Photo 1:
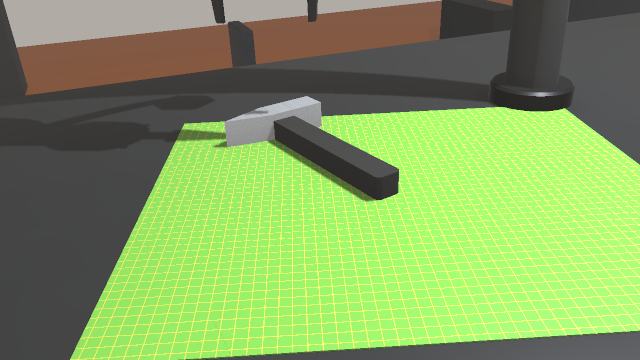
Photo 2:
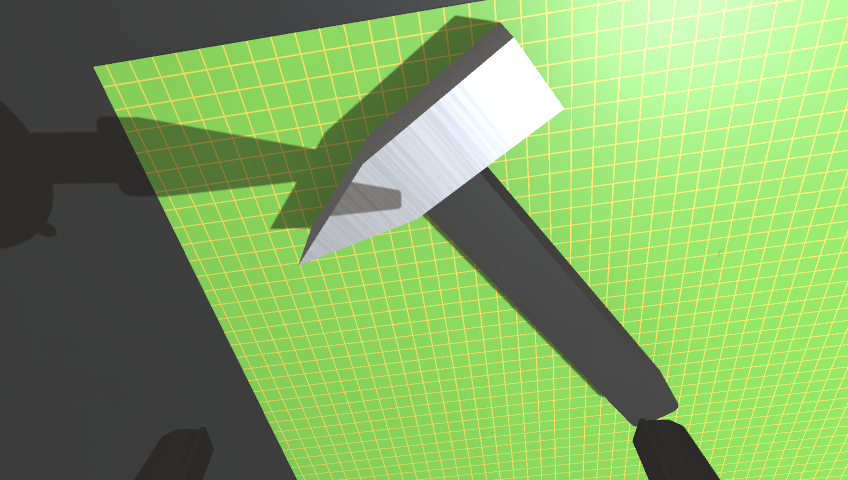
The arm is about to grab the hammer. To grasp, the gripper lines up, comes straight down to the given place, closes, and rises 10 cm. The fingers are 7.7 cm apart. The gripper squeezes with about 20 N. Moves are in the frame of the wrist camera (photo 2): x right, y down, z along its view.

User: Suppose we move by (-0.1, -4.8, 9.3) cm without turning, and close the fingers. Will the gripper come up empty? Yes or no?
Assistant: Yes

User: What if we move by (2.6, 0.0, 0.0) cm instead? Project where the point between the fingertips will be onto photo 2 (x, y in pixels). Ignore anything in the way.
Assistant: (565, 433)

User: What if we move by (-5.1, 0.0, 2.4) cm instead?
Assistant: (202, 392)

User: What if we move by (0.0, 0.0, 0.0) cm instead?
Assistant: (422, 433)
